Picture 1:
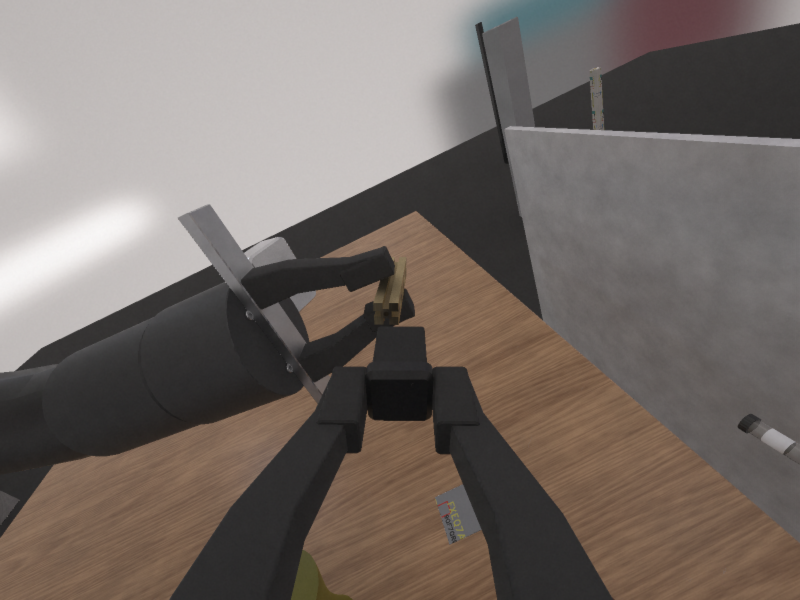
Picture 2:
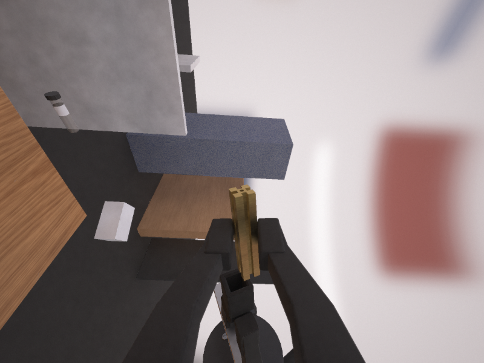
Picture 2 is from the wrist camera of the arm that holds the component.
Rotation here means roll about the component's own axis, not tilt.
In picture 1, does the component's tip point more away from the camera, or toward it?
toward
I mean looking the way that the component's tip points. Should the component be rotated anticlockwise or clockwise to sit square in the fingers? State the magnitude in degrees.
clockwise, 23 degrees
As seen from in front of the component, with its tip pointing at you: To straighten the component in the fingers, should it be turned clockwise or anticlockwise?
anticlockwise
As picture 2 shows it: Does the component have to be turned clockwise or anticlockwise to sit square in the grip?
clockwise
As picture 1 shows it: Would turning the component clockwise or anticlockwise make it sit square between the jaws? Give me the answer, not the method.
anticlockwise
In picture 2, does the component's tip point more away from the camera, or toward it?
away
